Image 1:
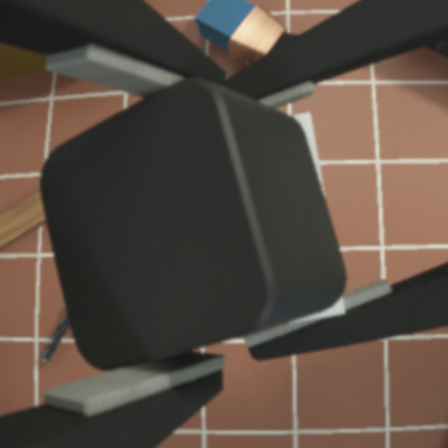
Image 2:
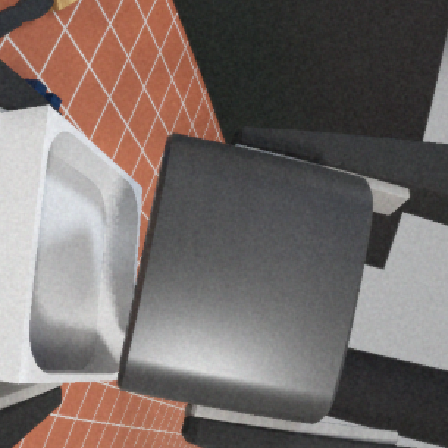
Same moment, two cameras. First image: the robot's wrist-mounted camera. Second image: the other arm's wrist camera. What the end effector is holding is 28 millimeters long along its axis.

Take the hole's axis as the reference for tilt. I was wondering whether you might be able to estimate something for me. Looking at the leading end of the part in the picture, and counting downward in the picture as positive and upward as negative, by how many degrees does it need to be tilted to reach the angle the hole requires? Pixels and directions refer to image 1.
-3°

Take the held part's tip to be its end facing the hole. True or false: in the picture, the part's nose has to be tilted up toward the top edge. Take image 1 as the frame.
True

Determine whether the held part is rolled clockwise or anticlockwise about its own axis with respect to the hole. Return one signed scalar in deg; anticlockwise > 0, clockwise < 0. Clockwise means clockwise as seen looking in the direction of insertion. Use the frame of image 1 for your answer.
8

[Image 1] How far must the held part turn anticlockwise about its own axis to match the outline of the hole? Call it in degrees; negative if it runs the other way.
-8

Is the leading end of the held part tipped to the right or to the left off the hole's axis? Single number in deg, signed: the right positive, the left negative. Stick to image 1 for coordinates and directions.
23

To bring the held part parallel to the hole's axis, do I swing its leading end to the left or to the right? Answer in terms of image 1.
left

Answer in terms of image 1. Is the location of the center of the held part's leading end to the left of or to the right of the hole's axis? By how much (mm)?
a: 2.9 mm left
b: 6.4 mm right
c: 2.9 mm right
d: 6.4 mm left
c

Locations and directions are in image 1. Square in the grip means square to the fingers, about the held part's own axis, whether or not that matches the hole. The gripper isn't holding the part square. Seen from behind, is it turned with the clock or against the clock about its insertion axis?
It's turned against the clock.

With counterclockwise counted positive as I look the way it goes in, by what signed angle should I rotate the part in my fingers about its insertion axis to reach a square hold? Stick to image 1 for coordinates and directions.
-18°

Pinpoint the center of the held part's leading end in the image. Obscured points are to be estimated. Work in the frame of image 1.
(237, 231)

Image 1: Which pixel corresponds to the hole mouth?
(226, 231)

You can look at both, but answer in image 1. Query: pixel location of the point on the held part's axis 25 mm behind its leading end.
(152, 231)

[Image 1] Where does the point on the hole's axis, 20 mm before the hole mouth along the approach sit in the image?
(213, 239)

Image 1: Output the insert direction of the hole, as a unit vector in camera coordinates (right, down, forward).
[0.01, -0.08, 1.00]

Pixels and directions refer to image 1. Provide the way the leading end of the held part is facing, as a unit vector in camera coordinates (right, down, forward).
[0.40, -0.01, 0.92]

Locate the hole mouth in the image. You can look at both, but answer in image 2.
(94, 263)

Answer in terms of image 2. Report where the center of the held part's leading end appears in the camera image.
(141, 260)

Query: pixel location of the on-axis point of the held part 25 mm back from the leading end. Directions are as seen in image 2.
(296, 292)

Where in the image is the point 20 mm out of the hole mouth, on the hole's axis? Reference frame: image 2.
(213, 264)

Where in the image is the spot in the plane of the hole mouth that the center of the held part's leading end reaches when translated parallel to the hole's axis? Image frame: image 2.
(86, 260)

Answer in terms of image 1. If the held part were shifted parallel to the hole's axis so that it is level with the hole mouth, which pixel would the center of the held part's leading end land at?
(242, 228)

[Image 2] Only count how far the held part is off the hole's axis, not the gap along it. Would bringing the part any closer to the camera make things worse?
Yes
